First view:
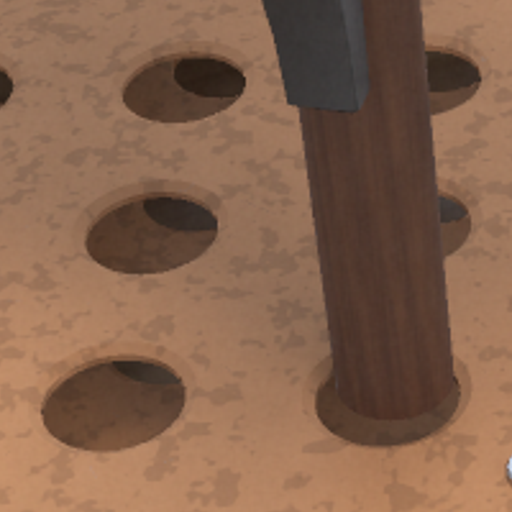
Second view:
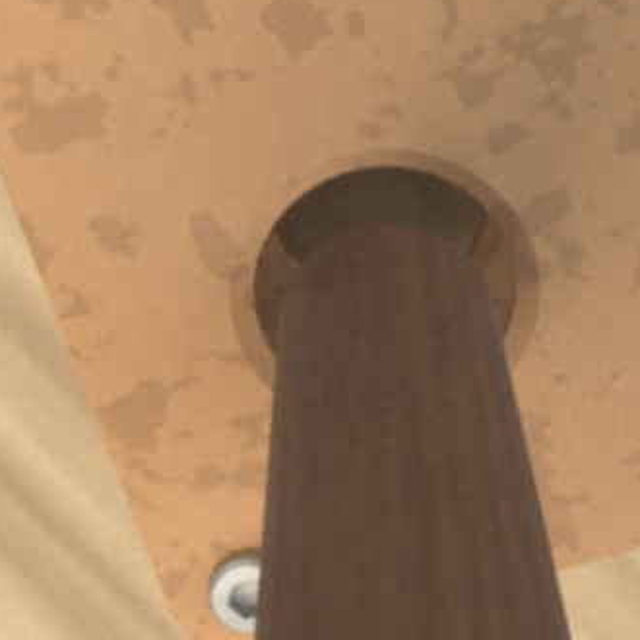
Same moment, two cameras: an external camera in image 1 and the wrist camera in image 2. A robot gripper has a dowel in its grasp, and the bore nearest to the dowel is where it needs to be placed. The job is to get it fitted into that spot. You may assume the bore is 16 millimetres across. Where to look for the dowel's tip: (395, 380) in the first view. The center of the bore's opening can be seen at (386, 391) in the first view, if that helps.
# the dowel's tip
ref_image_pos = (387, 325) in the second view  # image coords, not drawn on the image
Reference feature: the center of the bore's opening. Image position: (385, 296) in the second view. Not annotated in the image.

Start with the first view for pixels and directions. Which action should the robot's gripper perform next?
It's lined up and straight, so push it straight in.
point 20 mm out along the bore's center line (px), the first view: (369, 246)
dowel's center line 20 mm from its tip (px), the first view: (378, 233)
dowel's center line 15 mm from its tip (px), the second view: (397, 448)
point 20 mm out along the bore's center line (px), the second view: (397, 461)
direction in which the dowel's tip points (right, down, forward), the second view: [-0.05, -0.26, 0.96]
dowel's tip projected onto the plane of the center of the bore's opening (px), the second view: (387, 313)
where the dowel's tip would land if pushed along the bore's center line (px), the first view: (396, 392)
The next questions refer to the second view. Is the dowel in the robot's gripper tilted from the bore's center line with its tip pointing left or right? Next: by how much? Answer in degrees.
0 deg
